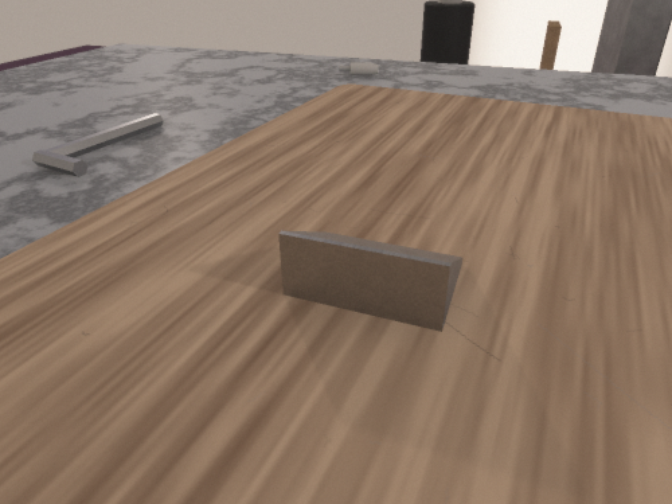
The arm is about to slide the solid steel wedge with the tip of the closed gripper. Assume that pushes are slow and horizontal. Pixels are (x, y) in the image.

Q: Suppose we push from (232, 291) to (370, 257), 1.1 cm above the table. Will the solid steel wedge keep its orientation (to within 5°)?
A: No.
